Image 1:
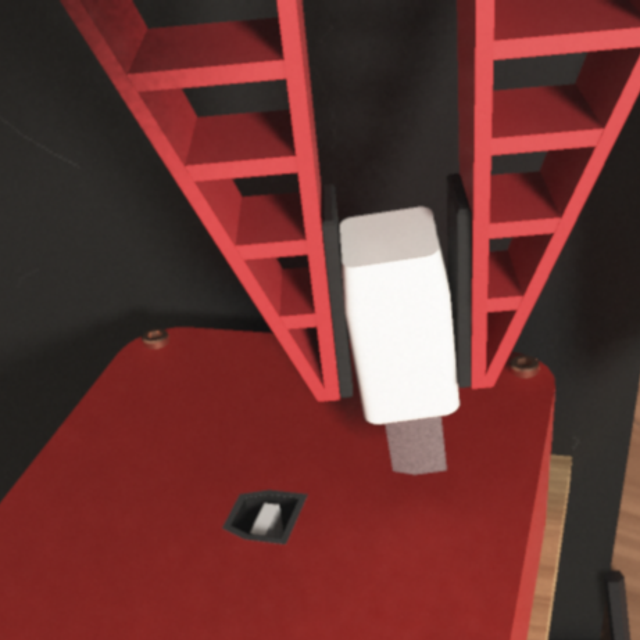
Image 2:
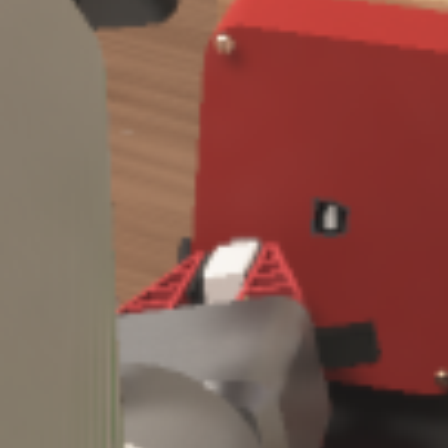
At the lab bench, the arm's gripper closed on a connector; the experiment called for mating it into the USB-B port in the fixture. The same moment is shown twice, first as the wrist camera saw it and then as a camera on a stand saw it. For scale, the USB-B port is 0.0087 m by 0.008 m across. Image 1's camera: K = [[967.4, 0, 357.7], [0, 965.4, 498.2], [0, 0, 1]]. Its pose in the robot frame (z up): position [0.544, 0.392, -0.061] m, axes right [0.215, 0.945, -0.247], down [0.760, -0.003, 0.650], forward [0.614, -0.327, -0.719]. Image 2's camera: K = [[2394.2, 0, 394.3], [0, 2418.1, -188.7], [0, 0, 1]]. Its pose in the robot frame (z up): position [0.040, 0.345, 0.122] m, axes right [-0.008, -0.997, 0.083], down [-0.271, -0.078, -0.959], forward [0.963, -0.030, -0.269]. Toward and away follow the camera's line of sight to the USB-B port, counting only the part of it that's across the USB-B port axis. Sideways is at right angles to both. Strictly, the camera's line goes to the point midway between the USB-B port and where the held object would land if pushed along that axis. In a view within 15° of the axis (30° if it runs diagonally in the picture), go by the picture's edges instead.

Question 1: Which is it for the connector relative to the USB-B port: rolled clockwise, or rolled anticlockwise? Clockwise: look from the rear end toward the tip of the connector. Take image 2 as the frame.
Anticlockwise

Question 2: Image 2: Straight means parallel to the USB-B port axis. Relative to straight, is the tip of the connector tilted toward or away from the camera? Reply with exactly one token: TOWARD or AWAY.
AWAY

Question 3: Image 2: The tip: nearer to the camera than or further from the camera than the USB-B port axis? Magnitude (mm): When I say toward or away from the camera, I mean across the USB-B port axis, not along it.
Further, 15.4 mm

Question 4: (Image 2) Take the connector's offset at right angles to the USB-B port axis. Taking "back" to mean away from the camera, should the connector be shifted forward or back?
forward

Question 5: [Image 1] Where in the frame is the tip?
(417,454)

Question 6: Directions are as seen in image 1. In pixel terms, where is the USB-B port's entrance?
(263,514)

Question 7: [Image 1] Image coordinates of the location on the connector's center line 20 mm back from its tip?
(402,344)

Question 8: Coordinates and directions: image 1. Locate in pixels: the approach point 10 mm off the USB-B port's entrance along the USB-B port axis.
(253,460)

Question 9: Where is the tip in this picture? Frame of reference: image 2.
(248,251)

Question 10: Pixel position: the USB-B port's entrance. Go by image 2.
(330,218)

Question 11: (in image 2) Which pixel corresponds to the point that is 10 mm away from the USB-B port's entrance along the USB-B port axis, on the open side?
(324,234)

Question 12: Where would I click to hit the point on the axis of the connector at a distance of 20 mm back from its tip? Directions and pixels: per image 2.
(236,274)

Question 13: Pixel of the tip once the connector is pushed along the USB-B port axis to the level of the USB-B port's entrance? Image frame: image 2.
(252,241)

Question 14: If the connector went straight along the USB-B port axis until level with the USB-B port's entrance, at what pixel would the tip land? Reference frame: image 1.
(419,485)

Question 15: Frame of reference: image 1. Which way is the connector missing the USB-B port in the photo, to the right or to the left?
It's missing it to the right.

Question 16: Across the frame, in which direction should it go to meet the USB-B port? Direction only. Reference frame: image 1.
left
